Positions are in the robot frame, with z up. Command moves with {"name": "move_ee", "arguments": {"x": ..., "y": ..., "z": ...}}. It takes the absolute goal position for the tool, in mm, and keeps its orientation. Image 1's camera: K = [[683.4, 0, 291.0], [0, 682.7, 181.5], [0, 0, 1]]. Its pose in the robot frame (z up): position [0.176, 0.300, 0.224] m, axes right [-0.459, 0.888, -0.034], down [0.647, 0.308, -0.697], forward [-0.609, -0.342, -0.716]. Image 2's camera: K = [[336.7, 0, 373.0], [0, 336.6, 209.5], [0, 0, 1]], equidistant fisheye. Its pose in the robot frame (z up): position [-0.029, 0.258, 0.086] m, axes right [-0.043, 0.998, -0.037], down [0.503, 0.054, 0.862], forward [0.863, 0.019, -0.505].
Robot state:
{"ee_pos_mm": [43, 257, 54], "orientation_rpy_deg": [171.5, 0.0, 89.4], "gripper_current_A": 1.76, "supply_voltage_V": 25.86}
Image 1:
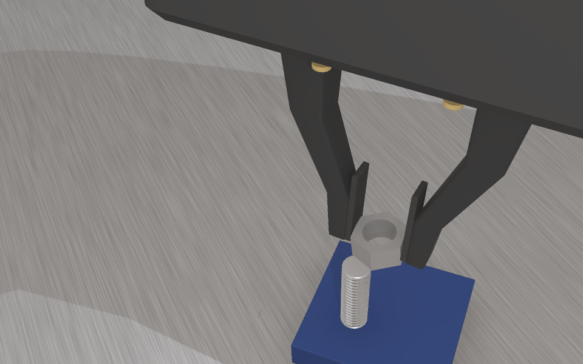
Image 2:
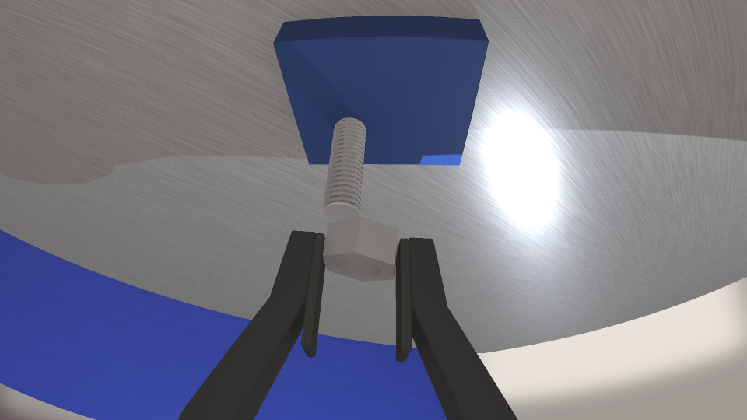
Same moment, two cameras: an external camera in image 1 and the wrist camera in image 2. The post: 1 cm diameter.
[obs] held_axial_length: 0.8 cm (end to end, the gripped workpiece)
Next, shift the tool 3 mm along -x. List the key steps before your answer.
Now at [43, 257, 54]
Move by [-3, 0, 0]
x: 43 - 3 = 40
y: 257 + 0 = 257
z: 54 + 0 = 54
=> {"name": "move_ee", "arguments": {"x": 40, "y": 257, "z": 54}}
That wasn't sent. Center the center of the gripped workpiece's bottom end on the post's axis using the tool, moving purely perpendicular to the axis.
{"name": "move_ee", "arguments": {"x": 47, "y": 251, "z": 54}}
